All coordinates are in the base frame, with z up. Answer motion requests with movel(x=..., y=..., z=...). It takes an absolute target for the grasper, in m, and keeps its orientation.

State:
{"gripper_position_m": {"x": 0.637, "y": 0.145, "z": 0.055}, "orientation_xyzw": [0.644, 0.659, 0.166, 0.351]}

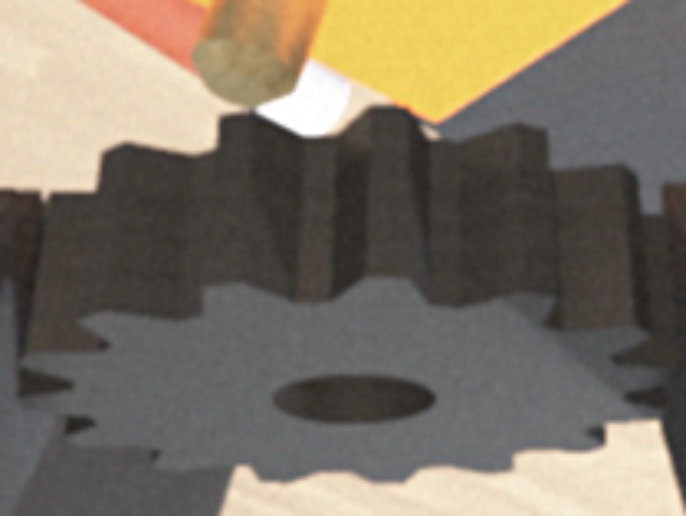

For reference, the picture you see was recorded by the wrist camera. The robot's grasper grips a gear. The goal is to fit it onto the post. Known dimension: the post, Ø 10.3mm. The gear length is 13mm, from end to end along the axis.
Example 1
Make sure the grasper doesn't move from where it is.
movel(x=0.637, y=0.145, z=0.055)
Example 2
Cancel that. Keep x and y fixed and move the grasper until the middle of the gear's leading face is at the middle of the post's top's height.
movel(x=0.637, y=0.145, z=0.042)
